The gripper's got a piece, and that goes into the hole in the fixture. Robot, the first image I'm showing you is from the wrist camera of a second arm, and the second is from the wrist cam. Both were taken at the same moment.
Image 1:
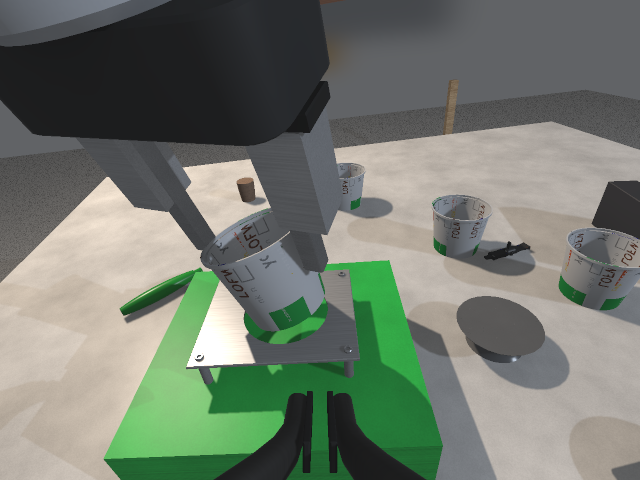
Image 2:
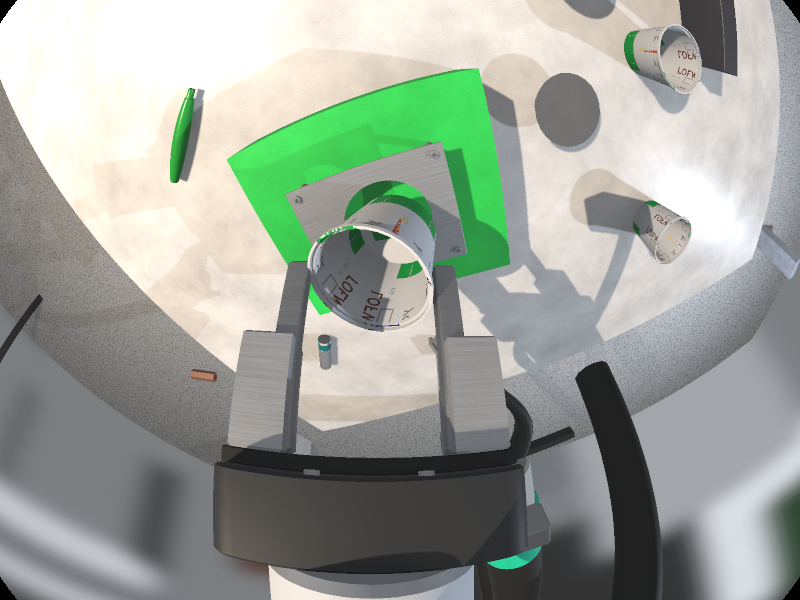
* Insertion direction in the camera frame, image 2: [-0.05, -0.67, 0.74]
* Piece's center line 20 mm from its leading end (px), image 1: [274, 275]
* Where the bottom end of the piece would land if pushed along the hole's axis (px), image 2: [395, 224]
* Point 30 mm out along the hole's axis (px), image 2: [389, 249]
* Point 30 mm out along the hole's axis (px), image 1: [278, 270]
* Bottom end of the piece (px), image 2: [396, 231]
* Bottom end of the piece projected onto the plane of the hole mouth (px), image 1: [291, 313]

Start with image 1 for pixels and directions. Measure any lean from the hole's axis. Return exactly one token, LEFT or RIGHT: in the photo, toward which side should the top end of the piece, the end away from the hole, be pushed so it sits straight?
RIGHT

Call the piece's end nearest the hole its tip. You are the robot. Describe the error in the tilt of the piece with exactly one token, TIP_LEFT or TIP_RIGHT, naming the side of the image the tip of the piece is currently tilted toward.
TIP_RIGHT

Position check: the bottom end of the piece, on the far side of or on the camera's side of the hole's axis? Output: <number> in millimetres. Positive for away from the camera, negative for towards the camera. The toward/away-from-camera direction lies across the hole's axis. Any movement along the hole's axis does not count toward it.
-3.5

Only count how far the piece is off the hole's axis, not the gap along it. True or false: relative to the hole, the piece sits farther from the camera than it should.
False
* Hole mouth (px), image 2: [388, 221]
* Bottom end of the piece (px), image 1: [289, 302]

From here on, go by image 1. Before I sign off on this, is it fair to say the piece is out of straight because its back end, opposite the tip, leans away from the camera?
Yes

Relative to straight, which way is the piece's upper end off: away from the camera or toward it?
Its upper end is off away from the camera.
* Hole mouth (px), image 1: [285, 310]
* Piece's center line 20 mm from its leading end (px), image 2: [385, 250]
